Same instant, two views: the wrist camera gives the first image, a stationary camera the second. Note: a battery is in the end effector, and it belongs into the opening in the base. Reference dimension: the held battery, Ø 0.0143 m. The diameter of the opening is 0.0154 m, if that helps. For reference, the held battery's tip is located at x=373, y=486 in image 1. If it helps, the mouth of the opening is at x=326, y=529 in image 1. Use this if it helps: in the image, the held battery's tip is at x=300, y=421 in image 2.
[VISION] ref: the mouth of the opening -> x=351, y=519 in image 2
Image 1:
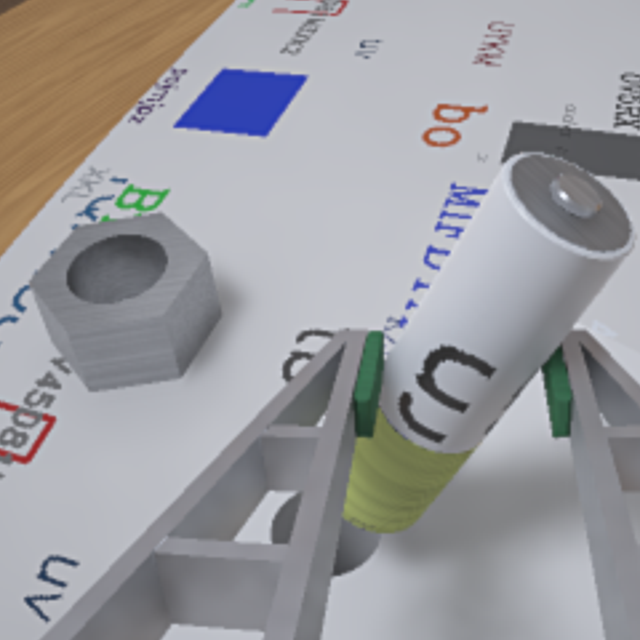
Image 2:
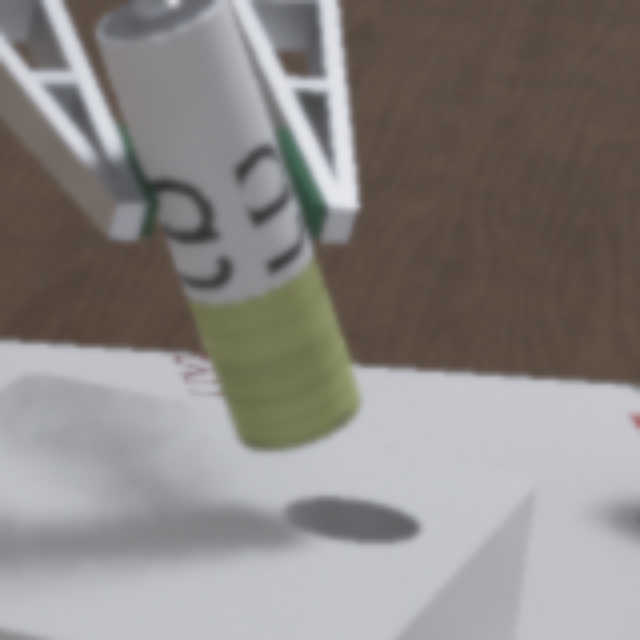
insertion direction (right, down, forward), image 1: [0.00, 0.80, 0.60]
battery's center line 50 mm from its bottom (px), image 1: x=572, y=201
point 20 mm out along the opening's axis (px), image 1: x=307, y=440
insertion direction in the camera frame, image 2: [-0.10, 0.96, 0.26]
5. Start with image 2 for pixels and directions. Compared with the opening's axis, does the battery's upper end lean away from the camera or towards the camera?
towards
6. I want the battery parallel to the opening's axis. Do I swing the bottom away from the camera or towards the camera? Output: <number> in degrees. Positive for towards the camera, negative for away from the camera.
10
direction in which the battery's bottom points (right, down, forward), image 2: [0.33, 0.88, 0.35]
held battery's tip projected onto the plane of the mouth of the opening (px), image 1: x=379, y=533
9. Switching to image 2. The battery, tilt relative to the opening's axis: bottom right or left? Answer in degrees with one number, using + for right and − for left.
23
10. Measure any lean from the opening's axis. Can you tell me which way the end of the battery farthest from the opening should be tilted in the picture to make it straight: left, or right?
Right
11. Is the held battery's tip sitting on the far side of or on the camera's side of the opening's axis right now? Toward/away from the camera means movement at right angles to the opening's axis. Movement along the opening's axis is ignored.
camera's side
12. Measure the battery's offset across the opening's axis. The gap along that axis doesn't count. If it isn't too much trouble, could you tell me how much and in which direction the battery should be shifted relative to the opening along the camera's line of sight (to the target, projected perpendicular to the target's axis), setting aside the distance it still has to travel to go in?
2.6 mm away from the camera
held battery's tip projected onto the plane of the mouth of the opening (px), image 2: x=288, y=519
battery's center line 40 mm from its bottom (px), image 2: x=188, y=95
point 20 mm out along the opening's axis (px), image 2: x=374, y=346
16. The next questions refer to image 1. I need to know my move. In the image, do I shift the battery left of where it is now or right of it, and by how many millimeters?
Left of it, 7.1 mm
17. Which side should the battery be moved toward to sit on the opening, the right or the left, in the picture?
left
